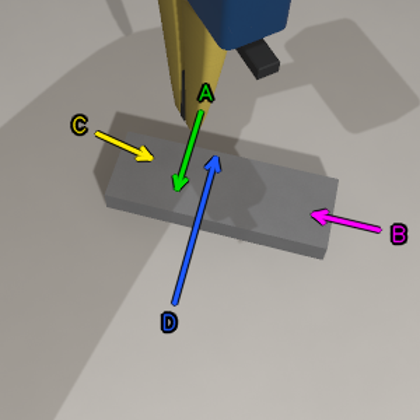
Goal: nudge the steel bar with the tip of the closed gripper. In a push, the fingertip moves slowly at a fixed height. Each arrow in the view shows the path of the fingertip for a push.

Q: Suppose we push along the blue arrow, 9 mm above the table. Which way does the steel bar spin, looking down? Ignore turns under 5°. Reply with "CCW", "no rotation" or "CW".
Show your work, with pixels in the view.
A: The push goes from (174, 303) to (215, 158).
In the view, it goes mostly up.
The center of mass is at (221, 193).
The push's line passes left of the center of mass.
Pushing up, left of the center of mass, turns it clockwise.
Answer: CW
